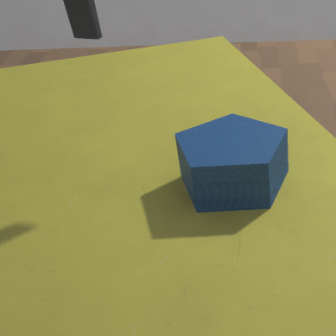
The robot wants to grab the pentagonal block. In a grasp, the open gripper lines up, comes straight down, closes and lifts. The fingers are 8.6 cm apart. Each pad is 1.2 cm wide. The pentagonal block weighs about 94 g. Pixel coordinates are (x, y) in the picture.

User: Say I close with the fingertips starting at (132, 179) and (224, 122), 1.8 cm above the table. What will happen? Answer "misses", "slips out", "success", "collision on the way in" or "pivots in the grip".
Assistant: slips out
